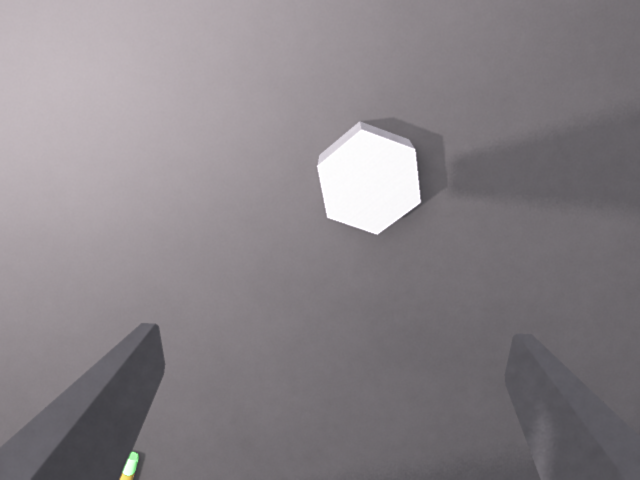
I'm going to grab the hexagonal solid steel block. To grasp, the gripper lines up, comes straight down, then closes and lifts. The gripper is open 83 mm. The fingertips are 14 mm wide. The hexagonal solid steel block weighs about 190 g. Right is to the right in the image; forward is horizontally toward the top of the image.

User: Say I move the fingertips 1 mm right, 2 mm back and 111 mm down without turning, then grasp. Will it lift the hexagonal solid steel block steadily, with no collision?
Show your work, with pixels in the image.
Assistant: Open fingertips: (249, 199) and (431, 202)
Their height above the table: 4 mm
Way in: clear.
The fingers overlap it by 14 mm from their tips.
Width at the pads: 39 mm
Once gripped, the pads press on it head-on.
Weight: about 190 g
Center of mass: (368, 178), 13 mm horizontally from the middle of where it's gripped
The pads can hold that.
Answer: Yes

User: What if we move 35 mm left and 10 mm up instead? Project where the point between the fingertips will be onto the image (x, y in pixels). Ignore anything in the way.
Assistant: (175, 374)

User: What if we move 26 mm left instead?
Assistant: (225, 347)

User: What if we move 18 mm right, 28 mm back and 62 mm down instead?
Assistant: (380, 308)
